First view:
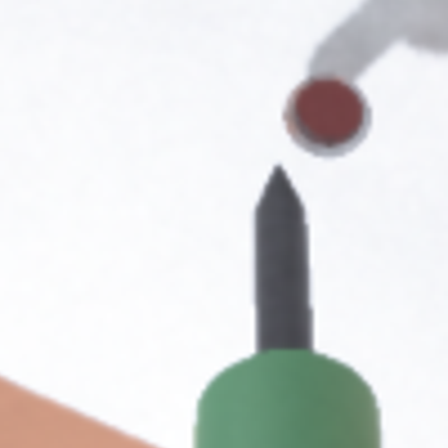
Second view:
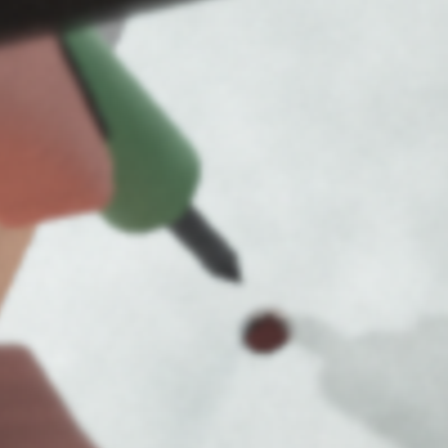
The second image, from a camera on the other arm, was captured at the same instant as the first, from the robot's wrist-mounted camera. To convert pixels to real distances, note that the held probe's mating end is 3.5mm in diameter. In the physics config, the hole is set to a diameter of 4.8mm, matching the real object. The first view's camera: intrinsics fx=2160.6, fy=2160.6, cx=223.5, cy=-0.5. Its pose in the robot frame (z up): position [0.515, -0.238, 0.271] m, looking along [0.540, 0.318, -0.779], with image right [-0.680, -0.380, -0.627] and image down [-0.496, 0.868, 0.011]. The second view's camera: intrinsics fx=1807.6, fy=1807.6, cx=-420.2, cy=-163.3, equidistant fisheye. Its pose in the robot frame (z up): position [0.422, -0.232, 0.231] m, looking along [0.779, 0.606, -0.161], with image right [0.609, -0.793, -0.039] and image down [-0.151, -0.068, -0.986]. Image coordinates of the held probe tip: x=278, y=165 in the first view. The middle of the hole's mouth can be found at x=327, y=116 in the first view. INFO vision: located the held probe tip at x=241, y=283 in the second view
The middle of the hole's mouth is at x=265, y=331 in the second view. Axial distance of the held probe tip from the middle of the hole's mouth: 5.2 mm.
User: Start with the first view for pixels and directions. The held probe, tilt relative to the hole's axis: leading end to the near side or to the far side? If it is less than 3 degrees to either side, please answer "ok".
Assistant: near side
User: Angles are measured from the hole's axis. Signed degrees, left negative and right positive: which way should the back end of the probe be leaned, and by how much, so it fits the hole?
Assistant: -12°
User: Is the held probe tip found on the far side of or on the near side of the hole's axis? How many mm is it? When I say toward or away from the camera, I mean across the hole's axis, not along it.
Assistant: 2 mm to the far side
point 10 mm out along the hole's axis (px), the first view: x=311, y=169
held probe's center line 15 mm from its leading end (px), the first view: x=283, y=317
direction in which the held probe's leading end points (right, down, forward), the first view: [0.00, -0.53, 0.85]
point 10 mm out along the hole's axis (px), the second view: x=256, y=274
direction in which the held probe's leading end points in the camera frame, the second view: [0.62, 0.56, 0.55]
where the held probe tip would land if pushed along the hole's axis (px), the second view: x=246, y=312
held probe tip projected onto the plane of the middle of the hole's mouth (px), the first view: x=287, y=138
